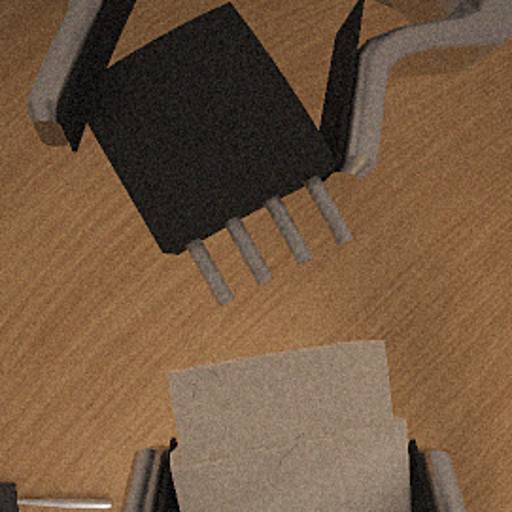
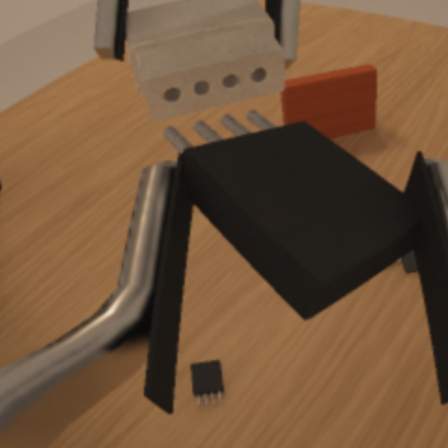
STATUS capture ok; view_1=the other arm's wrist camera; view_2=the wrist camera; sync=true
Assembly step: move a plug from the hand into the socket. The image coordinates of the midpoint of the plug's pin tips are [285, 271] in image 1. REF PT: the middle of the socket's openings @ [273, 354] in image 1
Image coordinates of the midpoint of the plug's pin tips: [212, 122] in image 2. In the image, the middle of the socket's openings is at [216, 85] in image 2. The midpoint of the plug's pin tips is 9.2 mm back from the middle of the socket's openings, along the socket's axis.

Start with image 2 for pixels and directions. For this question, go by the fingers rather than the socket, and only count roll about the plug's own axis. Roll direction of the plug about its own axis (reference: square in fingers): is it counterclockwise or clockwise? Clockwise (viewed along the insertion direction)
Clockwise
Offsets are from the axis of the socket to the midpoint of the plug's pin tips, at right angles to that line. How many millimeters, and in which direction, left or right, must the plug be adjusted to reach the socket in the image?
2.8 mm, right
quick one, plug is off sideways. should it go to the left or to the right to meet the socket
to the right
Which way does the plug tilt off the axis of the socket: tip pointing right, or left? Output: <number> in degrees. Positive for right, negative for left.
-20
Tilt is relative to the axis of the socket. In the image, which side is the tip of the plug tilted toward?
Left
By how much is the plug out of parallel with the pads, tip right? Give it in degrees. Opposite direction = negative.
-39
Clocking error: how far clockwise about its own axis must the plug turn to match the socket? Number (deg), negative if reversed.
-19
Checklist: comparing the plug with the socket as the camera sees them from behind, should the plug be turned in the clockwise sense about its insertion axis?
No
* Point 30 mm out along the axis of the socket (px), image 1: [234, 115]
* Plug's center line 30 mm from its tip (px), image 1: [164, 69]
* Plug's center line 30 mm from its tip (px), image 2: [358, 247]
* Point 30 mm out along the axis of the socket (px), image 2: [275, 223]
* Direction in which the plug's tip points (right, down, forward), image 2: [-0.65, -0.54, 0.54]
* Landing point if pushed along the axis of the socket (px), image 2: [199, 88]
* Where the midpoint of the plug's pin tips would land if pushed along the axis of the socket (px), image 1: [297, 350]
